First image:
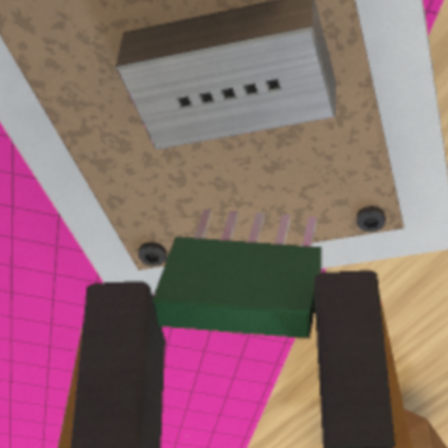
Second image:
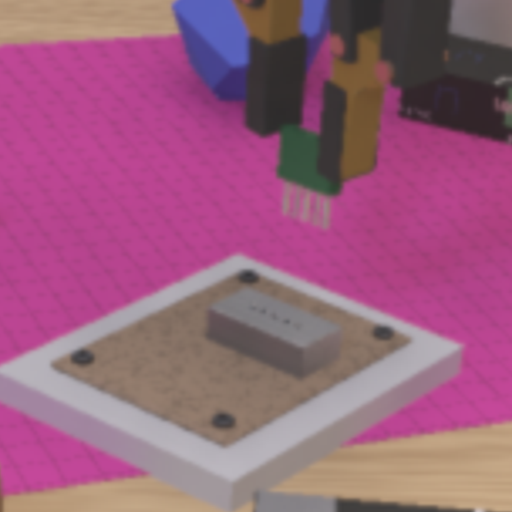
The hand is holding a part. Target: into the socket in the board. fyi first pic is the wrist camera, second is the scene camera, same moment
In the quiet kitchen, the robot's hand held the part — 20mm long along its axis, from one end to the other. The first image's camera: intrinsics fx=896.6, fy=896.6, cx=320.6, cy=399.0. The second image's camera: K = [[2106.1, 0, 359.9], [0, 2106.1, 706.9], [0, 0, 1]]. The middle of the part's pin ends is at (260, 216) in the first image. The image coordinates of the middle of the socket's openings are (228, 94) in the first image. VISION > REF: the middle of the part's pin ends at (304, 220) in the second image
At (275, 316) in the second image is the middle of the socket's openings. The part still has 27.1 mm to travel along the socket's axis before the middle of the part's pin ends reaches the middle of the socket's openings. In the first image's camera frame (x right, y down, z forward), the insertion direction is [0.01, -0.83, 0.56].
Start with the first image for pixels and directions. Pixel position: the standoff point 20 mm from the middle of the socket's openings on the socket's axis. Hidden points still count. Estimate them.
(219, 186)
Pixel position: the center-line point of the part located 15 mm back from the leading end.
(239, 290)
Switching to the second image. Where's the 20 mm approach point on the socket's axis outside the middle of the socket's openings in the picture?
(281, 240)
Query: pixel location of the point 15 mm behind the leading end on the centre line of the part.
(311, 157)
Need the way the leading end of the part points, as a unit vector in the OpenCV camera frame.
[-0.12, 0.89, 0.44]
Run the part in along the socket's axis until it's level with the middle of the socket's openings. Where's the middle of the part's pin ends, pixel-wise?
(295, 324)
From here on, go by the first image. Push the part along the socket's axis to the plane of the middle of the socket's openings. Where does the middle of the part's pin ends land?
(268, 86)
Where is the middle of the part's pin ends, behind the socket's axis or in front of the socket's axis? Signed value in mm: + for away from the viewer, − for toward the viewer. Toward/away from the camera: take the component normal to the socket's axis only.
-2.3
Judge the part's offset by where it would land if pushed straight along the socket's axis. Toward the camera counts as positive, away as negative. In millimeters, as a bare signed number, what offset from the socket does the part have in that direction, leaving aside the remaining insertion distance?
2.3
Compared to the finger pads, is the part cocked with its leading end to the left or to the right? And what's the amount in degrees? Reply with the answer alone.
10° right
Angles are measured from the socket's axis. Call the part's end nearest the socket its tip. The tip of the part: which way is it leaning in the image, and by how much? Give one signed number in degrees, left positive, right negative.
-7°
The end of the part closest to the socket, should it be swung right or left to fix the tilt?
It should be swung left.
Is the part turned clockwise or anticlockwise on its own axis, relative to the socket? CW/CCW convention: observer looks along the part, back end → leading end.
Clockwise
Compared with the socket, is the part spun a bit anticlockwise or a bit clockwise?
clockwise
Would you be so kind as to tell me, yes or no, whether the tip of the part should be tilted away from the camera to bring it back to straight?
No
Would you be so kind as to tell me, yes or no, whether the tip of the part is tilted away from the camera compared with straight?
Yes
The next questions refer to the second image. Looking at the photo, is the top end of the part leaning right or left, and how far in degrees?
Right, 2°
